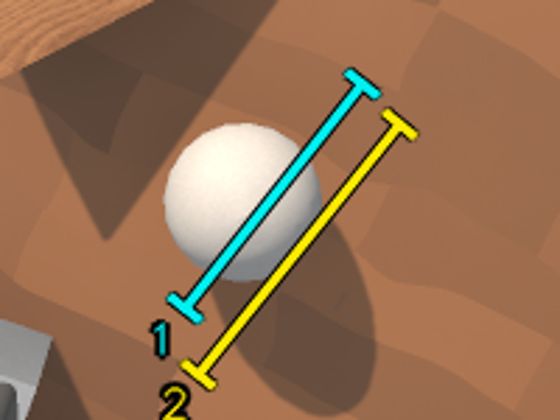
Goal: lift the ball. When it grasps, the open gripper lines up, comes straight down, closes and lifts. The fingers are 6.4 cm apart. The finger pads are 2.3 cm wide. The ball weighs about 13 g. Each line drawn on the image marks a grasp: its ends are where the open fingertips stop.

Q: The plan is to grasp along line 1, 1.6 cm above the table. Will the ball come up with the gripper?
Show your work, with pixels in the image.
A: Open fingertips: [185, 308] and [362, 84]
Way in: clear.
The fingers overlap it by 1.9 cm from their tips.
Width at the pads: 3.4 cm
Once gripped, the pads press on it head-on.
Weight: about 13 g
Center of mass: [242, 202], 0.5 cm horizontally from the middle of where it's gripped
The pads can hold that.
Answer: Yes
